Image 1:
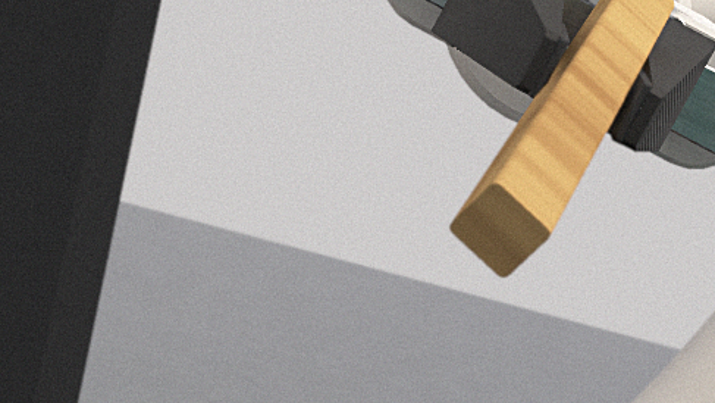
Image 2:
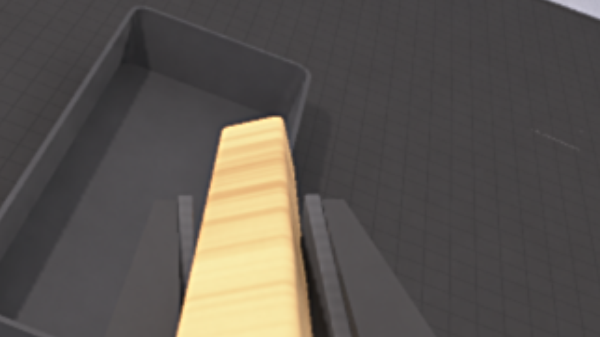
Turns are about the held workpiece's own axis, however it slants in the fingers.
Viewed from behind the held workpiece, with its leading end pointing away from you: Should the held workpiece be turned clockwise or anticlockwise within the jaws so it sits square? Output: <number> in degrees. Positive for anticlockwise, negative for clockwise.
-14

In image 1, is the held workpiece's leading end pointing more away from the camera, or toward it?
Toward

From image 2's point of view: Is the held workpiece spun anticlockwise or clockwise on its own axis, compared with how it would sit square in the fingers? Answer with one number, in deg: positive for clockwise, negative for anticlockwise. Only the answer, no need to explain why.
-14

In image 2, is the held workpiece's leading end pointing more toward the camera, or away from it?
Away
